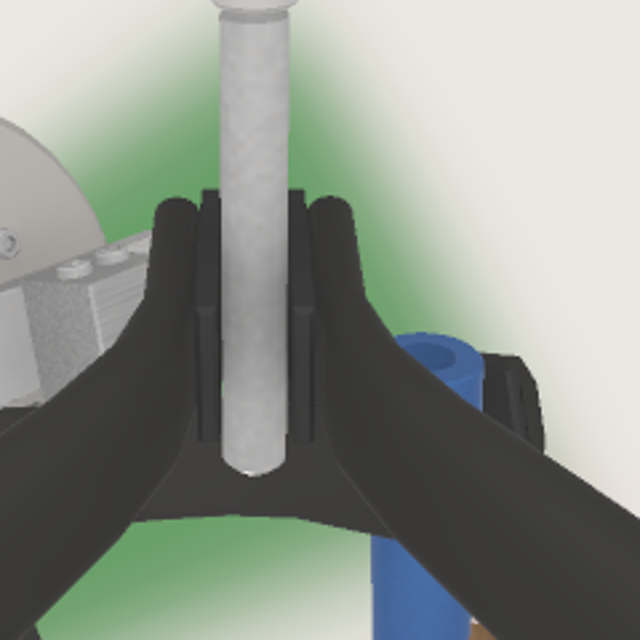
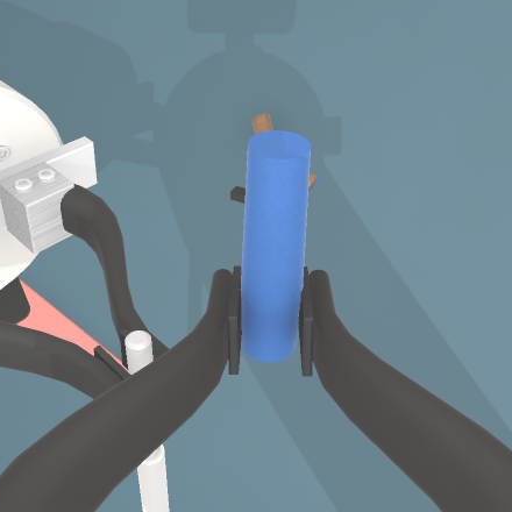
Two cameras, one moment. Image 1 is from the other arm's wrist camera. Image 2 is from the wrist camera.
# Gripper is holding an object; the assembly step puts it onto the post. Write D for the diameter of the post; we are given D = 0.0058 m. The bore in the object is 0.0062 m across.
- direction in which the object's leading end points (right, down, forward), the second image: [0.01, 0.81, 0.59]
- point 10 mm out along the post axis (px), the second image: [134, 304]
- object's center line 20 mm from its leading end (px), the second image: [272, 270]
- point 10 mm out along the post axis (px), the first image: [254, 554]
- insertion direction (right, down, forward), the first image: [-0.02, -0.95, -0.32]
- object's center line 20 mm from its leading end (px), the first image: [423, 522]
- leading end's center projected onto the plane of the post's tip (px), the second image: [268, 346]
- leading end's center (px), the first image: [426, 356]
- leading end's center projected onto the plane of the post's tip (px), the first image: [427, 346]
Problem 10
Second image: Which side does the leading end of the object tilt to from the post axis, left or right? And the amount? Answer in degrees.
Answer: 1° right
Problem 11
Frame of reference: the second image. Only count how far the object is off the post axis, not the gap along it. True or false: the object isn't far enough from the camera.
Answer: True
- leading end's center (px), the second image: [268, 342]
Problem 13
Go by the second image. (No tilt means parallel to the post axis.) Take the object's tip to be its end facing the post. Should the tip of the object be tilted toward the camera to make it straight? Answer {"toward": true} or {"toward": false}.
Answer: {"toward": false}
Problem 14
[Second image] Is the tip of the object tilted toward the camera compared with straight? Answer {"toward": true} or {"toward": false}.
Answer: {"toward": true}
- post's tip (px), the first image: [254, 462]
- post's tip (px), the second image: [137, 337]
